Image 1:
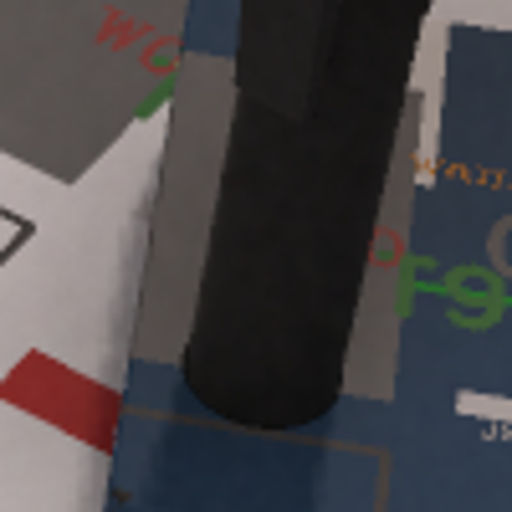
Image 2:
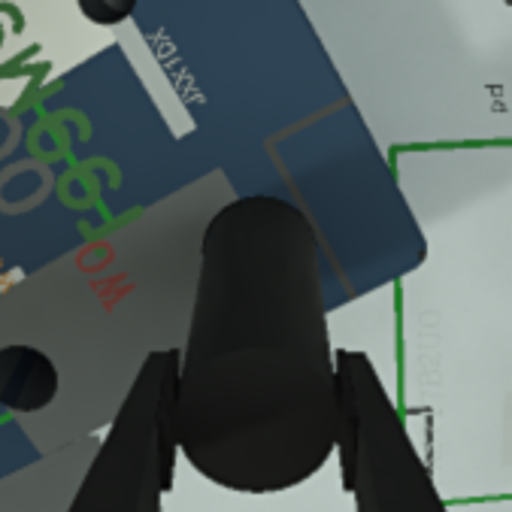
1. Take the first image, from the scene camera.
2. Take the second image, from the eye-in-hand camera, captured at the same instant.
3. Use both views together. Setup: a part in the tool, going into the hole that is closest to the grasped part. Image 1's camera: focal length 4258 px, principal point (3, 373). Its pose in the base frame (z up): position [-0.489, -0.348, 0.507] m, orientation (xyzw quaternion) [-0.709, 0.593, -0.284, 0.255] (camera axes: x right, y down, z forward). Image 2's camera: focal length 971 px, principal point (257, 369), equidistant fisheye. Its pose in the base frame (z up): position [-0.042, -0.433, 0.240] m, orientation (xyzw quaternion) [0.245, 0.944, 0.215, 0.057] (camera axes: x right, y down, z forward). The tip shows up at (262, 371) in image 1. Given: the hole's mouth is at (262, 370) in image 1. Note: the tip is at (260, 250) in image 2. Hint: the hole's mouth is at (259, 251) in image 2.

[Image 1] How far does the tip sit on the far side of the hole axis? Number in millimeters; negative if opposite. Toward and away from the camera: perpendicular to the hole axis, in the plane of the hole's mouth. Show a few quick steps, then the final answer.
Image 1: tip at (262, 371), hole at (262, 370)
Image 2: tip at (260, 250), hole at (259, 251)
Let g be the gap along the axis, d the offset away from image 1's camera, and s the offset to the right in image 1
s ≈ 0.0 mm
In image 1 it looks -0.1 mm out along the axis: 0.71 g + 0.7 d = -0.1
In image 2 it looks 0.3 mm across the axis (right is positive): -0.9 d - 0.44 s = 0.3
Solving: g = 0.2 mm, d = -0.3 mm
Final answer: -0.3
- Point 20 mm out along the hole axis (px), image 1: (280, 280)
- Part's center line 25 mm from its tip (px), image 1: (286, 257)
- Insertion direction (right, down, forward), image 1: [-0.10, 0.70, 0.71]
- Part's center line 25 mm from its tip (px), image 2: (259, 290)
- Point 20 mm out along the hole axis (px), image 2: (259, 282)
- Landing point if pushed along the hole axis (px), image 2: (260, 250)
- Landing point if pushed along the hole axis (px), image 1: (262, 372)
